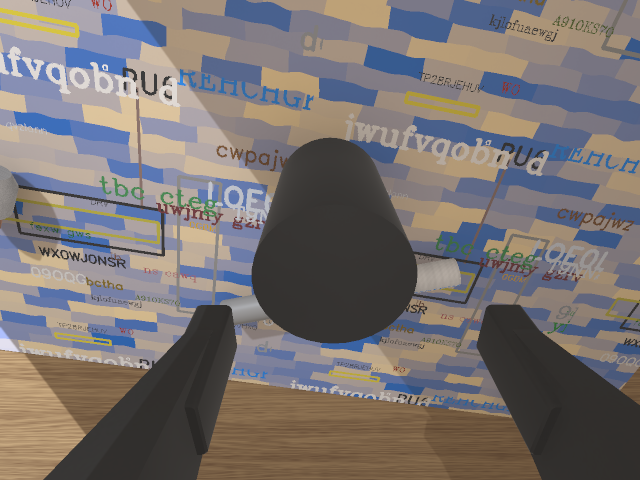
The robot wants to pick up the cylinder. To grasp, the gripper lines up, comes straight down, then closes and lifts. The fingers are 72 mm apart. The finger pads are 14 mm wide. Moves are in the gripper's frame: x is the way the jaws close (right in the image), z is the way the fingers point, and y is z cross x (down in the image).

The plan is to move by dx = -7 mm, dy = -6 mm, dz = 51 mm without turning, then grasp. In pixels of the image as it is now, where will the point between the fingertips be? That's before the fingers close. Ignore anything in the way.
[330, 231]

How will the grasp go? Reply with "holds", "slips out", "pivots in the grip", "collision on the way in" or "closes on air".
holds

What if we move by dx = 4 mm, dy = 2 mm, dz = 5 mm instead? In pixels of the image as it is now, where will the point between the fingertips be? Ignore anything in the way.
[369, 319]

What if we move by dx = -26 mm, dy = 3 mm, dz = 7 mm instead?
[271, 317]
